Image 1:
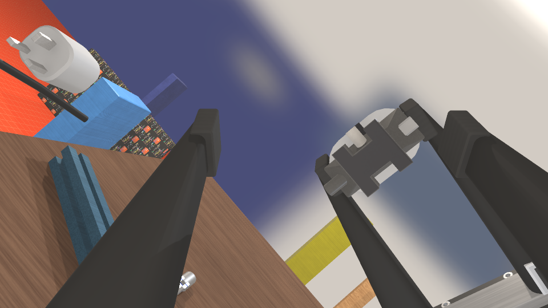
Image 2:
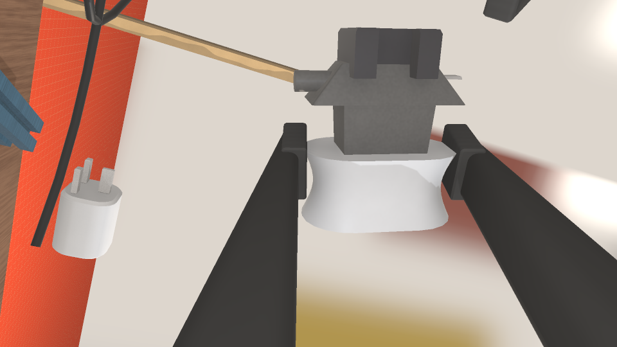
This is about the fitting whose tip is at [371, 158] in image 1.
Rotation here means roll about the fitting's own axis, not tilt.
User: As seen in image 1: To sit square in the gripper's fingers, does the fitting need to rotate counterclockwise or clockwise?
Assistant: Clockwise

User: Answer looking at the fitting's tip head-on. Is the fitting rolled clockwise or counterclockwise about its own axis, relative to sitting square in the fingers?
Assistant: Counterclockwise

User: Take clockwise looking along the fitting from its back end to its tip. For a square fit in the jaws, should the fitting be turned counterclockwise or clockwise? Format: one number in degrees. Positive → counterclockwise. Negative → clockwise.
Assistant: +7

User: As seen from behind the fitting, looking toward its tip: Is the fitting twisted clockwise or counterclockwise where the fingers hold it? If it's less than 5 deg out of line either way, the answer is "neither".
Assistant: Clockwise
